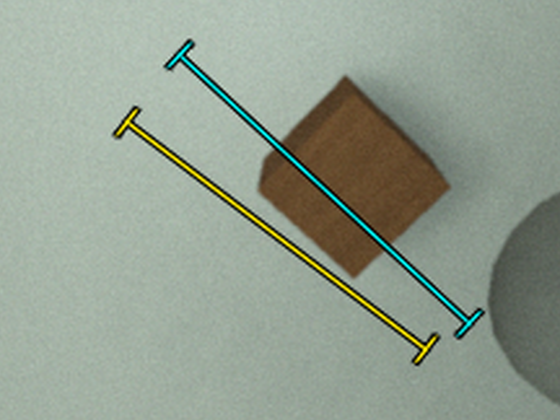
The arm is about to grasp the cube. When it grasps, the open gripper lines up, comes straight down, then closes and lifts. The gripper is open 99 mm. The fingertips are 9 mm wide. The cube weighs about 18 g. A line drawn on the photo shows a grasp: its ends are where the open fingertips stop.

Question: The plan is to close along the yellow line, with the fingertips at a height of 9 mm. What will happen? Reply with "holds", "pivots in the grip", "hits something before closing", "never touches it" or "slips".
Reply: never touches it
